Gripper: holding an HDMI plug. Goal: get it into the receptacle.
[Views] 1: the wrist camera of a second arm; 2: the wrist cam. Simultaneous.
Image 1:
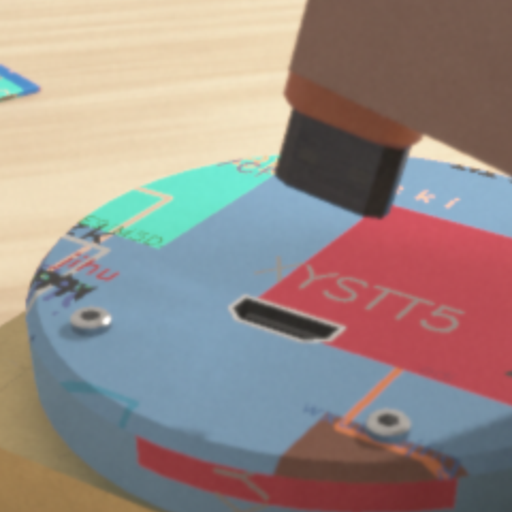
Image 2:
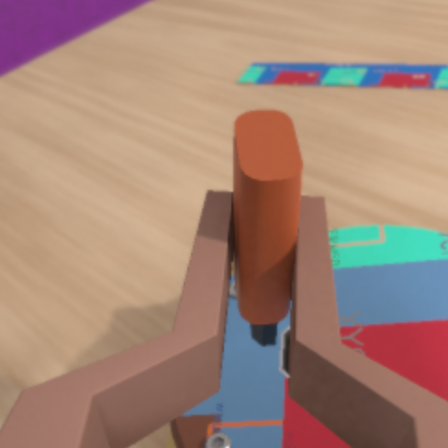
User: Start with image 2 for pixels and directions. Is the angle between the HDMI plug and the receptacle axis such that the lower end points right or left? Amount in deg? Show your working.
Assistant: Lower end at [259, 315]
30 mm back along its center line: [264, 215]
If it were straight, that would be at [228, 195]
The difference has a component of 30.2 px right
At about 5.87 px/mm, that's 30.2 / 5.87 = 5.1 mm
Its back end leans asin(5.1 / 30) = 10° that way, so its lower end points left
Answer: left, 10 deg
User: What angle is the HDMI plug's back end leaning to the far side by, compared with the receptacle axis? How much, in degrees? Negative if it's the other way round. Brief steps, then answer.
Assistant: Lower end at [259, 315]
30 mm back along its center line: [264, 215]
If it were straight, that would be at [228, 195]
The difference has a component of 22.3 px to the near side
At about 3.47 px/mm, that's 22.3 / 3.47 = 6.4 mm
Its back end leans asin(6.4 / 30) = 12° that way, so its lower end points to the far side
Answer: -12
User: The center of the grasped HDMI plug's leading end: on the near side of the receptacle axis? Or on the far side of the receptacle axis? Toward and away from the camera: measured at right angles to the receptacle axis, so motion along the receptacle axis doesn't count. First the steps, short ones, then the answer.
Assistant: Image 2: lower end at [259, 315], receptacle at [294, 350]
Image 1: lower end at [328, 197], receptacle at [281, 321]
Let g be the gap along the axis, d the offset away from image 2's camera, and s the offset to the right in image 2
s ≈ -5.5 mm
In image 2 it looks 8.0 mm out along the axis: 0.66 g + 0.75 d + 0.02 s = 8.0
In image 1 it looks 5.4 mm across the axis (right is positive): -0.95 d + 0.33 s = 5.4
Solving: g = 20.9 mm, d = -7.6 mm
Answer: near side
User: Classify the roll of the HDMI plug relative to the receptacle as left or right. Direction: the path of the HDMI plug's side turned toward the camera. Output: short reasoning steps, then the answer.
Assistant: Across its lower end, its midline runs from [248, 317] to [270, 314]
Matched to the receptacle, that would run from [248, 315] to [270, 316]
So it's rolled about 11° right
Answer: right
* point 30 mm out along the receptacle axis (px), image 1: [283, 92]
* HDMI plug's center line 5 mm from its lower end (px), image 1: [341, 155]
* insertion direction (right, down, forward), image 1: [-0.02, 0.76, 0.65]
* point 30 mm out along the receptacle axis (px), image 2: [271, 250]
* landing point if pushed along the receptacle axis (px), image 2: [277, 382]
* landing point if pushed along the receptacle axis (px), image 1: [323, 351]
